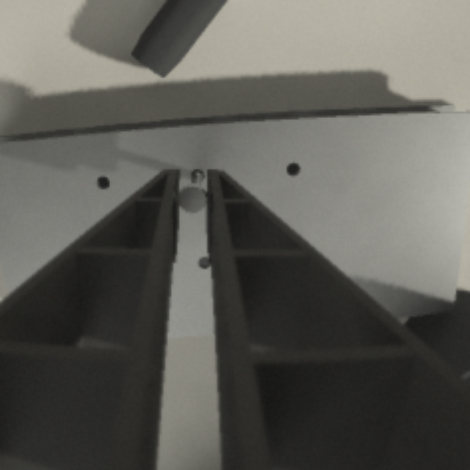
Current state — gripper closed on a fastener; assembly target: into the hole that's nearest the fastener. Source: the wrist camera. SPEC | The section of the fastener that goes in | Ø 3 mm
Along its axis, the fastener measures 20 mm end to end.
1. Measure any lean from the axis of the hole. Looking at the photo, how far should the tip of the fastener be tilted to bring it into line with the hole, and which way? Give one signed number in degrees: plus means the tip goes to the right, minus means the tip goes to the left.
-3°
